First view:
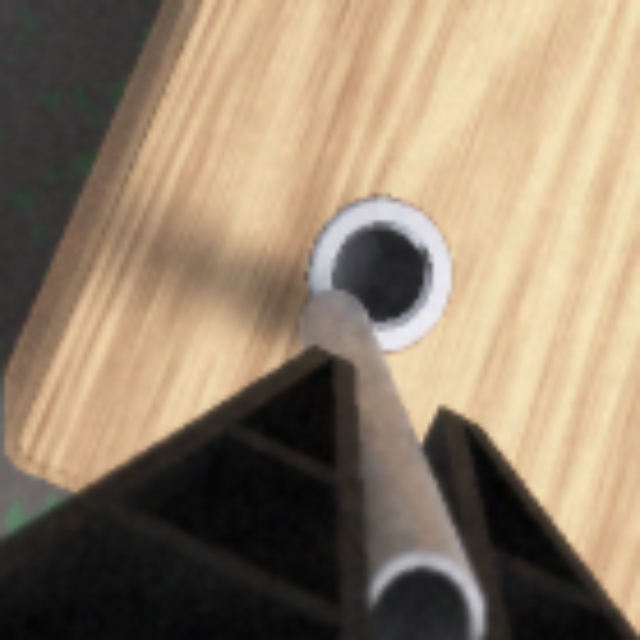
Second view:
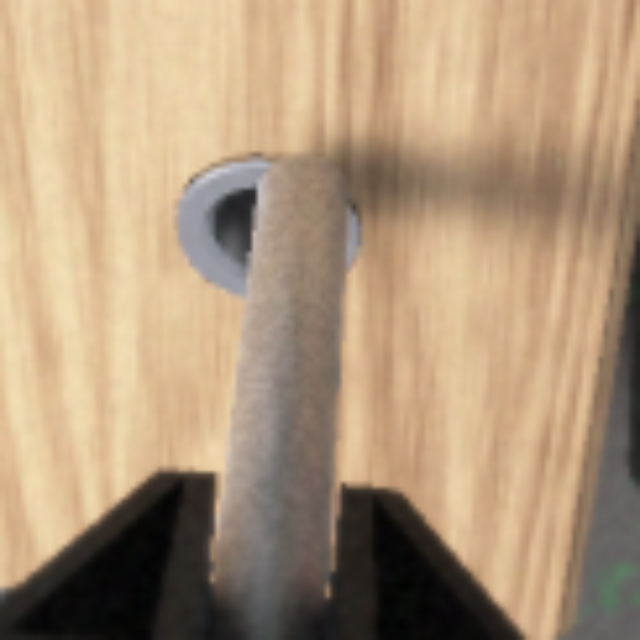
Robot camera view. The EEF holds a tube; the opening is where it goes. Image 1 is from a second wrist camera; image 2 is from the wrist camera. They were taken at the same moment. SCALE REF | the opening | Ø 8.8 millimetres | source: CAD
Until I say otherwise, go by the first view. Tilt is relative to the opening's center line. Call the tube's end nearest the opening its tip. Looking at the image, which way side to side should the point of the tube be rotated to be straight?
Left
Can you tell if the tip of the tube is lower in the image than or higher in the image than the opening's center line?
lower
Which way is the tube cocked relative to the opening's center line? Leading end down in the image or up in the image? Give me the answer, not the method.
up
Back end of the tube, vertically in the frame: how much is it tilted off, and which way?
5°, down
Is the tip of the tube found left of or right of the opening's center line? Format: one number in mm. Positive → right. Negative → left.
-5
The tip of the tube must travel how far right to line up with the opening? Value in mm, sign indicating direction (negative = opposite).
5
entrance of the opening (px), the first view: [382, 275]
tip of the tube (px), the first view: [334, 327]
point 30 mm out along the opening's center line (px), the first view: [450, 300]
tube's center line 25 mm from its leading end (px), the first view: [351, 385]
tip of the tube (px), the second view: [303, 193]
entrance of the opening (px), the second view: [266, 237]
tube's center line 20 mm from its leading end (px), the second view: [290, 355]
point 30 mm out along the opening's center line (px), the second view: [209, 528]
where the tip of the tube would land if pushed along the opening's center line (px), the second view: [306, 180]
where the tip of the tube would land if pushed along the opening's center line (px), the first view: [331, 326]
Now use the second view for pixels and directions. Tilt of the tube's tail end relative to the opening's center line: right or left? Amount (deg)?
3° right
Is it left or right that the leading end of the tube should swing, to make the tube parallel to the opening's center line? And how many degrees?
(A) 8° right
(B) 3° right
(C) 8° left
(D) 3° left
B
